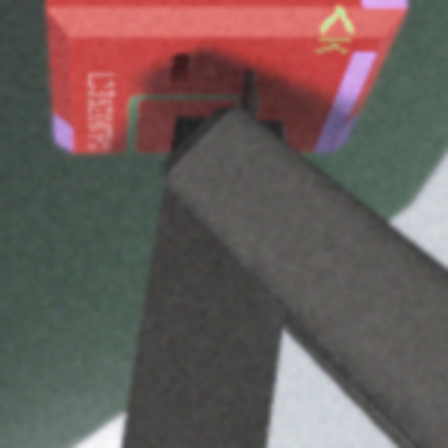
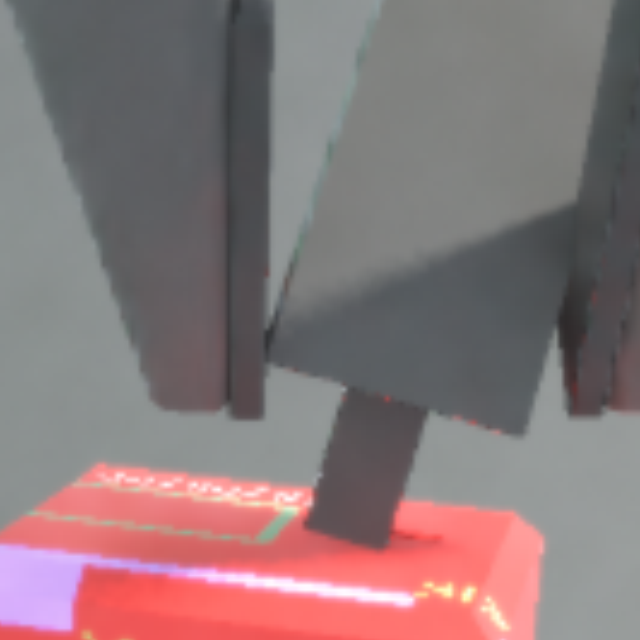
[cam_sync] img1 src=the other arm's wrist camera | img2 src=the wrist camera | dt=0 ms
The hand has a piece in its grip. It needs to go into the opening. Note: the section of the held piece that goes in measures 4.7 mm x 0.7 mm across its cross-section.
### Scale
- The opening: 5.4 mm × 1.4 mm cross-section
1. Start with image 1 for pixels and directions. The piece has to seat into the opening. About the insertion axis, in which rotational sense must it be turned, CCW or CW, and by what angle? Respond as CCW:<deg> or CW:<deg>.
CW:12
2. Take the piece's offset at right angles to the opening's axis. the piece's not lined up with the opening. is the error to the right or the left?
to the right
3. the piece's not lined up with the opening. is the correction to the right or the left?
to the left
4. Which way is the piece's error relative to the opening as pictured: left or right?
Right
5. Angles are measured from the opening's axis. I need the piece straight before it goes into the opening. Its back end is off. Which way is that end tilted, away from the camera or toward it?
Toward the camera.
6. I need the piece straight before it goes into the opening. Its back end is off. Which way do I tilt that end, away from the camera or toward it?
Away from the camera.
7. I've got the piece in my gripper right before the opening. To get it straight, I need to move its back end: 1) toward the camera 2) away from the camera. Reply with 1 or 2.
2
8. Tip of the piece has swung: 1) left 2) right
2
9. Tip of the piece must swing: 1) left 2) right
1
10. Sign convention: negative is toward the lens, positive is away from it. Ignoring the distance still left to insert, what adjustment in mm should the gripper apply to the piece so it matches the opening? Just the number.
-2.4
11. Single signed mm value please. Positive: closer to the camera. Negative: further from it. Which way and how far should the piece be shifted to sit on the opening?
2.4
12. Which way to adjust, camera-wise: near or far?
Near.
